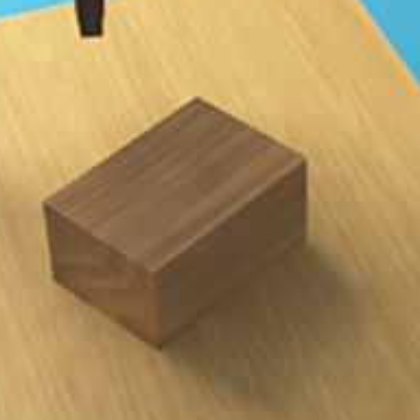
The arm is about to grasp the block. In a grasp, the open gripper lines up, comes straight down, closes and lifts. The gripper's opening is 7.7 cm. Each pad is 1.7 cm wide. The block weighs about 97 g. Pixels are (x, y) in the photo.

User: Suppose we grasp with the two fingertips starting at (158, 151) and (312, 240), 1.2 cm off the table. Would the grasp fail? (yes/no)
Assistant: no
